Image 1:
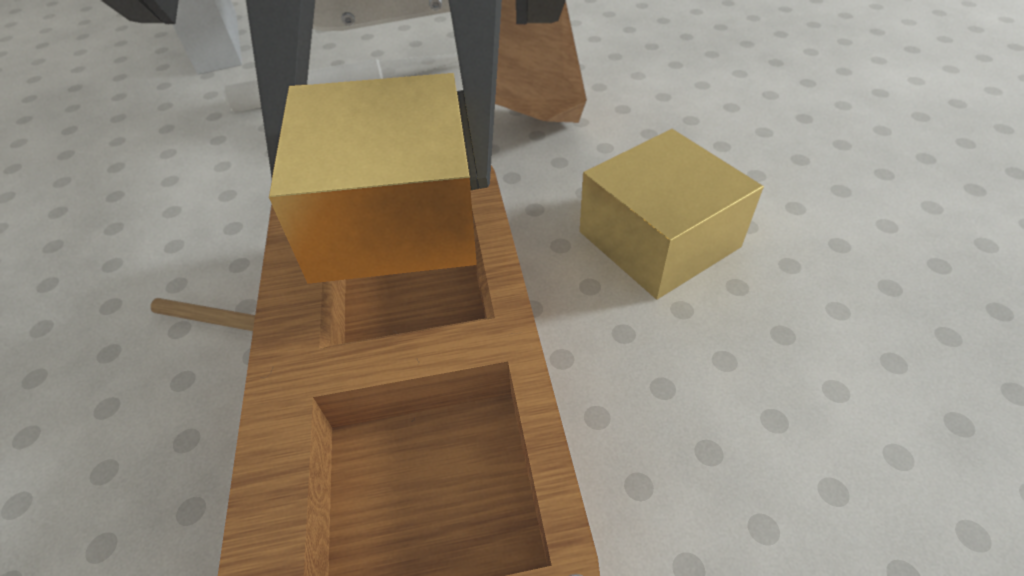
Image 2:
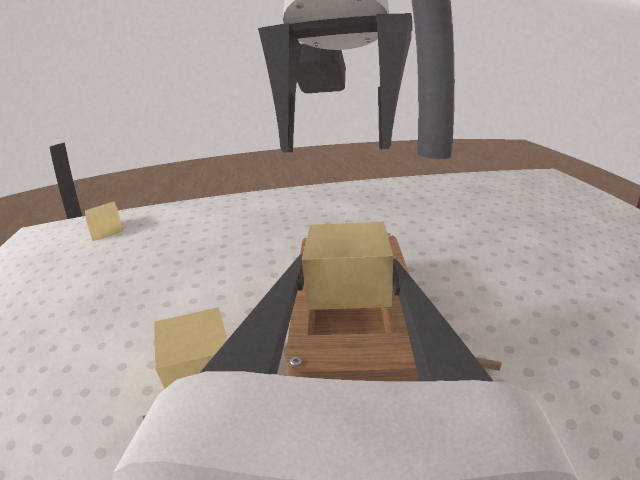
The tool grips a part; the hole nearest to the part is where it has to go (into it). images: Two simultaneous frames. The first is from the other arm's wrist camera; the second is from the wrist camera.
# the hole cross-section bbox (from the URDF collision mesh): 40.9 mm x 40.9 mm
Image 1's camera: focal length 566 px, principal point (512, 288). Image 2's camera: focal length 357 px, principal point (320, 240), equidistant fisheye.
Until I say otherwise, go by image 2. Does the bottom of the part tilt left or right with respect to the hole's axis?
right

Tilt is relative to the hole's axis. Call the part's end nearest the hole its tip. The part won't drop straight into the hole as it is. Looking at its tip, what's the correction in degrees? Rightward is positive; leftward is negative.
-2°

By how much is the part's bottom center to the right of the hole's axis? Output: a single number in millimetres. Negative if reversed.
-0.5

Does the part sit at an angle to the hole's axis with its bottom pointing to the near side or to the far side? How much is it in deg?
near side, 2°
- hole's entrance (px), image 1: (403, 269)
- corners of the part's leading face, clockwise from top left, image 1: (319, 174), (462, 161), (476, 265), (307, 284)
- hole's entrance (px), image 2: (350, 307)
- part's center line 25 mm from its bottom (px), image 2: (347, 243)
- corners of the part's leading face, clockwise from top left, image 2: (314, 269), (384, 266), (391, 307), (307, 310)

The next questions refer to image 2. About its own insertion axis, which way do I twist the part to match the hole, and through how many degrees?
Counterclockwise, through 2 degrees.

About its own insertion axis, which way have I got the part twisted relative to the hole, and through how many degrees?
Clockwise, through 2 degrees.
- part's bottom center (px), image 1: (392, 216)
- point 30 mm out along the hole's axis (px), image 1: (378, 185)
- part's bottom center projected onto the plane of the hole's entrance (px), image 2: (349, 311)
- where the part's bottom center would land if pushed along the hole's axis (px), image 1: (404, 260)
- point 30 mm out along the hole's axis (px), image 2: (350, 260)
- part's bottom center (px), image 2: (349, 286)

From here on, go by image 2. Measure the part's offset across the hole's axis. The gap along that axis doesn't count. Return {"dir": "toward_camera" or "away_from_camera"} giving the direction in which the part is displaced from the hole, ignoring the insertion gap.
{"dir": "toward_camera"}
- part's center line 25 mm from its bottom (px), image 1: (373, 137)

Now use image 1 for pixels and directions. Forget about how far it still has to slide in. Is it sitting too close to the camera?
No

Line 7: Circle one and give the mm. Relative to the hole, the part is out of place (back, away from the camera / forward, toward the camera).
Back, away from the camera, 3.5 mm

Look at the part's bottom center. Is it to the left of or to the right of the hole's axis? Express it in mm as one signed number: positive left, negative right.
-1.1
